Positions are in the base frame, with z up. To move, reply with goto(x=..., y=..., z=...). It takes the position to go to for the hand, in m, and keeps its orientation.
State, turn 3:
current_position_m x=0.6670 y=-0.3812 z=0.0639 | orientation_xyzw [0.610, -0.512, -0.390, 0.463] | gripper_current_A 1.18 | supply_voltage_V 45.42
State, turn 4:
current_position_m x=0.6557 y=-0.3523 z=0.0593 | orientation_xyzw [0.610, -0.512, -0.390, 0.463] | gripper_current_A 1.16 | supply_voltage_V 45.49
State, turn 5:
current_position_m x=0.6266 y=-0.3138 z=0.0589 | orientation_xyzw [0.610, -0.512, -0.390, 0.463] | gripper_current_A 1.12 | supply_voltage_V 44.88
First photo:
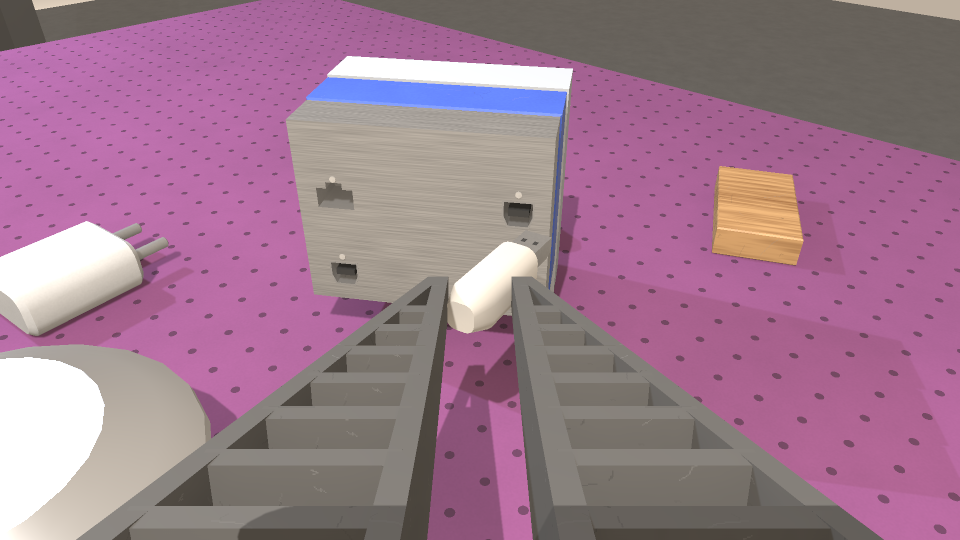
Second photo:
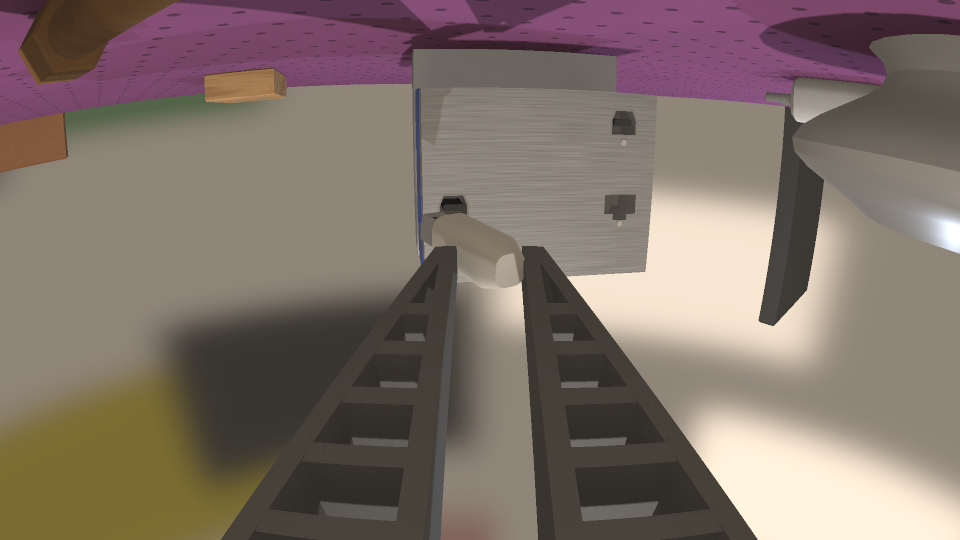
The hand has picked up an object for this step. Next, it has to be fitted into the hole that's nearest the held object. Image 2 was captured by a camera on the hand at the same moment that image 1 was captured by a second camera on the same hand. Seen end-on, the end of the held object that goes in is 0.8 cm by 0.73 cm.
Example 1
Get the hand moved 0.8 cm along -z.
goto(x=0.6266, y=-0.3138, z=0.0509)
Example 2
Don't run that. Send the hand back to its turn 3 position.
goto(x=0.6670, y=-0.3812, z=0.0639)
